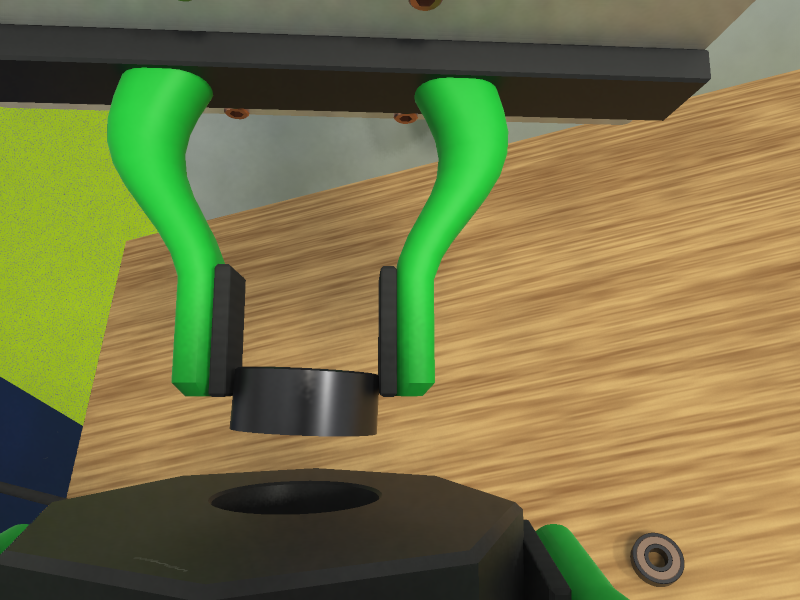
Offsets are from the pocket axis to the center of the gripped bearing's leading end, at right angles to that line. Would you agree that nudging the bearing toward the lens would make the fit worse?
No
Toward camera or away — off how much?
5.6 mm away from the camera.
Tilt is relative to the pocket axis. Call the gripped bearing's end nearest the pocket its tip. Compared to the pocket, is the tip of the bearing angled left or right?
Left.
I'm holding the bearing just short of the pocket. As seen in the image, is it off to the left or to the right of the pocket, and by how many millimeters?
To the right, 0.8 mm
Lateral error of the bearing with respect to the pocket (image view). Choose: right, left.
Right
